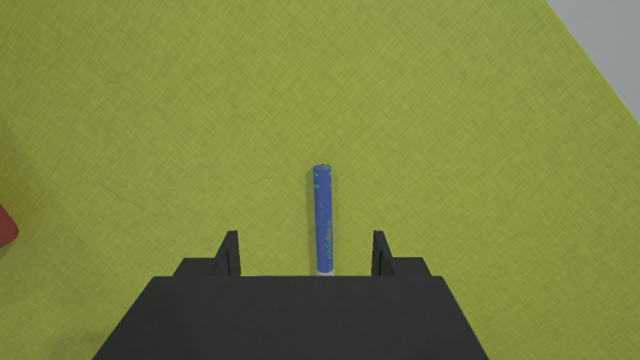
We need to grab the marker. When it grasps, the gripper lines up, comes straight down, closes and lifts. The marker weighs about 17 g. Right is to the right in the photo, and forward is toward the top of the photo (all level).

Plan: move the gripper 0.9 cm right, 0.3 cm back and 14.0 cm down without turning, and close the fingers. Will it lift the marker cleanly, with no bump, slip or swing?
Yes

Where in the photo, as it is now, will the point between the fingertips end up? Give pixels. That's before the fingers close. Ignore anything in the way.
(321, 166)

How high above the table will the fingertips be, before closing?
0.6 cm

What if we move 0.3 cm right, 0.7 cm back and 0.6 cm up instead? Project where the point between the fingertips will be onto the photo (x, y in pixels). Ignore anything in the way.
(313, 271)

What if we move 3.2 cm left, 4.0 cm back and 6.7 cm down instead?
(263, 250)

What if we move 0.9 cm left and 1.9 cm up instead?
(283, 275)

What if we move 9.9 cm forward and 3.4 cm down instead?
(305, 26)

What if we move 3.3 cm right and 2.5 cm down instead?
(369, 226)

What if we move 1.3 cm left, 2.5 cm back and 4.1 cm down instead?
(287, 251)

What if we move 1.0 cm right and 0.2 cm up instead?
(328, 253)

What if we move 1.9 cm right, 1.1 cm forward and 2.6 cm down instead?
(343, 207)
